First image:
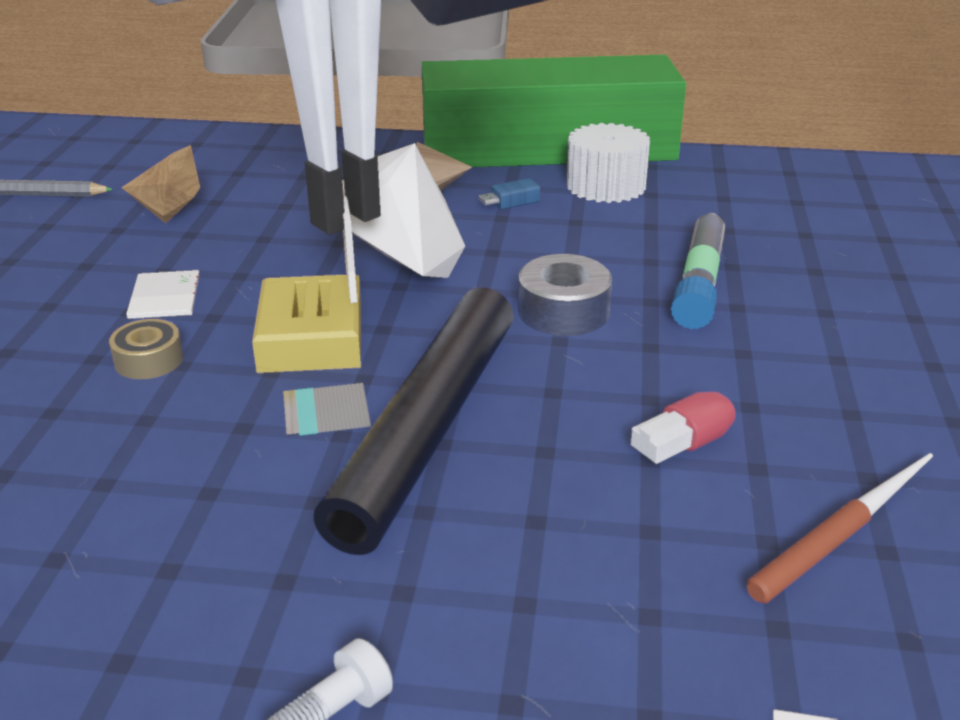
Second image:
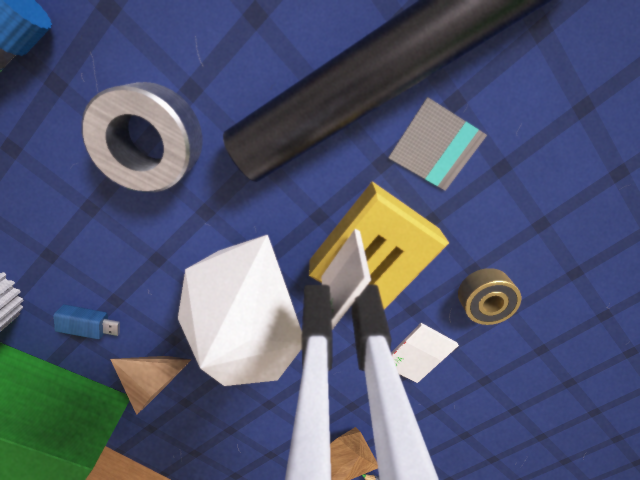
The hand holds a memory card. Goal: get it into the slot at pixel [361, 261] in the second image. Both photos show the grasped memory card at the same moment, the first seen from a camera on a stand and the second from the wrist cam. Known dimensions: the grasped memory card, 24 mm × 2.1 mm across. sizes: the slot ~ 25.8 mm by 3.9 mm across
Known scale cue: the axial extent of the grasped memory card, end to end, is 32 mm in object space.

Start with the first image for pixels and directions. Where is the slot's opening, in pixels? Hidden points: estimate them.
[323, 297]
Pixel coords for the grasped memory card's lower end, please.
[351, 286]
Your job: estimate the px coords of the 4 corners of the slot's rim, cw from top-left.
[319, 280], [329, 280], [327, 315], [316, 316]
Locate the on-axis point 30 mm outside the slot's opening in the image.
[316, 224]
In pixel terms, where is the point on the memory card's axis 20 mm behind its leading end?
[347, 237]
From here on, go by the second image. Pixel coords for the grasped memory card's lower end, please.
[339, 254]
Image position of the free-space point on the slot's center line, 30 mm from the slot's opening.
[371, 309]
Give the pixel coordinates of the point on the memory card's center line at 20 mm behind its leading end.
[343, 284]
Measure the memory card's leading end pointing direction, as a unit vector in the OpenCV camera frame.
[-0.01, -0.47, 0.88]
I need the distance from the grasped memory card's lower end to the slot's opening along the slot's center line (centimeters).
0.4
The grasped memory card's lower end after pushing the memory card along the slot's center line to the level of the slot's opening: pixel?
[339, 249]
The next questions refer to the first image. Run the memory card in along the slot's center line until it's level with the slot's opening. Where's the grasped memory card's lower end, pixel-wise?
[352, 295]
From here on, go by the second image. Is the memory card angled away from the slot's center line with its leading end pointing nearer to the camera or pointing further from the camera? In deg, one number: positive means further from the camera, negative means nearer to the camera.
0
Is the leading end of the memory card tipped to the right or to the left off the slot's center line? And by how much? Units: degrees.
0°
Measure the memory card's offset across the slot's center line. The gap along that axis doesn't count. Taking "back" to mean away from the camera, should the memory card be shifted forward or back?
back
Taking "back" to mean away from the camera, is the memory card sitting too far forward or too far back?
too far forward
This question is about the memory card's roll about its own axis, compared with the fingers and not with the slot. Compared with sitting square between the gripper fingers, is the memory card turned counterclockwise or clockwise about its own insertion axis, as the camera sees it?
Clockwise
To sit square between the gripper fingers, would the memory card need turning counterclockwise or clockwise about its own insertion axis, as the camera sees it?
Counterclockwise
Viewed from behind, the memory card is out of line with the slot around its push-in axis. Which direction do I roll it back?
Clockwise
